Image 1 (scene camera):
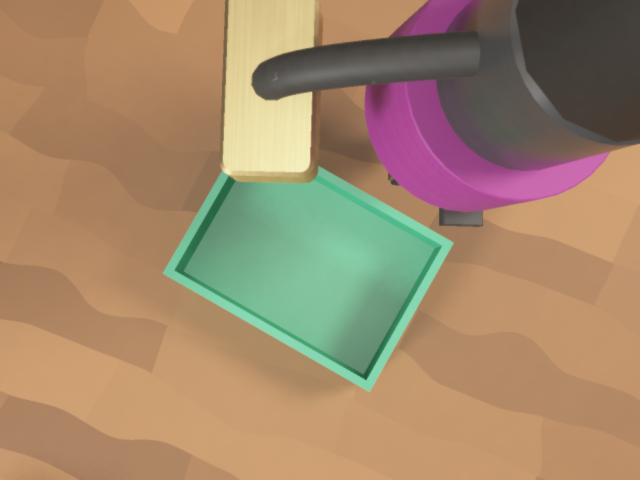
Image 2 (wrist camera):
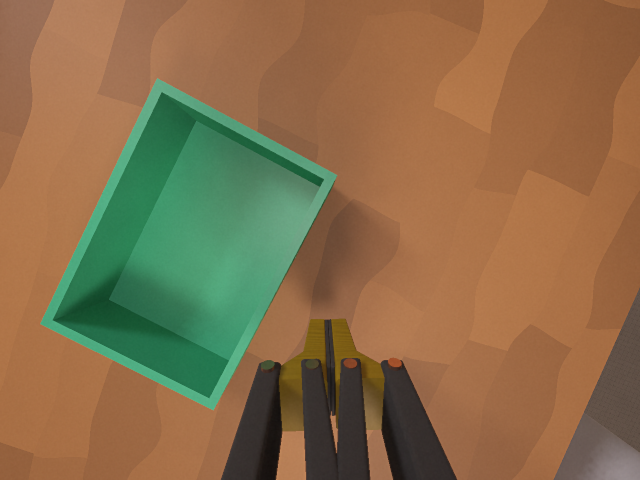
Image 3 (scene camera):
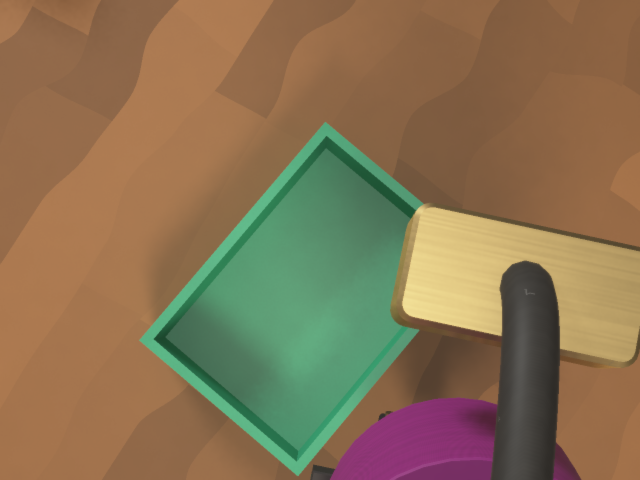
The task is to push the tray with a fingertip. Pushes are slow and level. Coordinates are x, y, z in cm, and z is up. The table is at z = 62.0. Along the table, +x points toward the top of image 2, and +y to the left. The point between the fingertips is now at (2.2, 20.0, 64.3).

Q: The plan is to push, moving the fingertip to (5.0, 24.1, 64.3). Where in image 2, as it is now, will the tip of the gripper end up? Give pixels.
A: (239, 281)

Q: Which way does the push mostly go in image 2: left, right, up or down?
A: left

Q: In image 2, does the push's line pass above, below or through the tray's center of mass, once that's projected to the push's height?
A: Through it

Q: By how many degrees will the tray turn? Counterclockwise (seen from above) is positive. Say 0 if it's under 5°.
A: 0

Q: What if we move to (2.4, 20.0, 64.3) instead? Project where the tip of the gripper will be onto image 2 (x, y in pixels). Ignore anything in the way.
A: (328, 337)

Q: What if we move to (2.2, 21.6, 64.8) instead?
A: (293, 344)

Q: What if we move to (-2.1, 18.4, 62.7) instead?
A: (357, 405)
